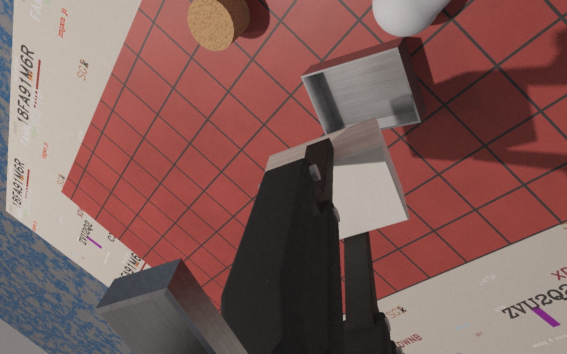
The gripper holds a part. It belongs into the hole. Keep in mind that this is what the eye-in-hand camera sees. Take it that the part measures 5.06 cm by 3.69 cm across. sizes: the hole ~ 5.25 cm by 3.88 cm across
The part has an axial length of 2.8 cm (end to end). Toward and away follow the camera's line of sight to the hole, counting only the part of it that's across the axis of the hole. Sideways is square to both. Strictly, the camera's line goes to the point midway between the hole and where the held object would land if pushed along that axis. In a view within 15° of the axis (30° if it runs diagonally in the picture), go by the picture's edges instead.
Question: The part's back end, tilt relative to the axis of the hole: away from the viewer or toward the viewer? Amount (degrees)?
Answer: toward, 15°
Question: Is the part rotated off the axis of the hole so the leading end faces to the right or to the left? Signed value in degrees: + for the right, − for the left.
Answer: -13
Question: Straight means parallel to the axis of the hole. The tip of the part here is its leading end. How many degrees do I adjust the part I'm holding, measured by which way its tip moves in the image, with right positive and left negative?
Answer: 13°
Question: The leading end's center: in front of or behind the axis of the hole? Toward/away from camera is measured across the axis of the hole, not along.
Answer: behind
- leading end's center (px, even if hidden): [335, 170]
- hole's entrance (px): [359, 98]
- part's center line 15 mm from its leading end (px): [335, 186]
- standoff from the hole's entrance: 5.04 cm
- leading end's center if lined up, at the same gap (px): [327, 147]
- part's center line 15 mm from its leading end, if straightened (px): [324, 189]
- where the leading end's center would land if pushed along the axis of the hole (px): [365, 119]
